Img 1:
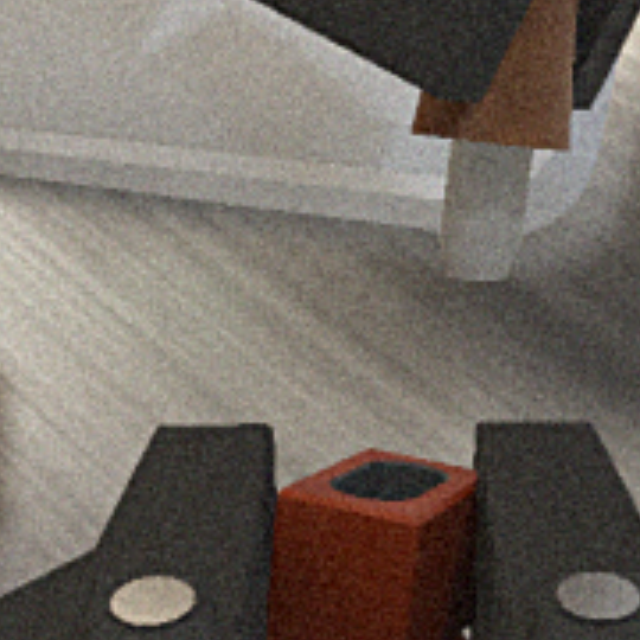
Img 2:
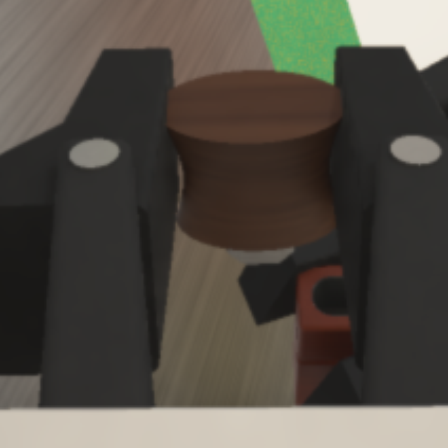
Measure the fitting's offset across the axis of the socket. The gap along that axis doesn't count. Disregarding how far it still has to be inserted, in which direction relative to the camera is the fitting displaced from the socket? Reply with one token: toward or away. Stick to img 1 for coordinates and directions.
away
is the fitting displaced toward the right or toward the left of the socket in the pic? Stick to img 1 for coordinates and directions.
toward the right
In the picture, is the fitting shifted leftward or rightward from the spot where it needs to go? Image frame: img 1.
It's shifted rightward.
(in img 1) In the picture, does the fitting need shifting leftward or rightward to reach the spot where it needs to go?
It needs shifting leftward.
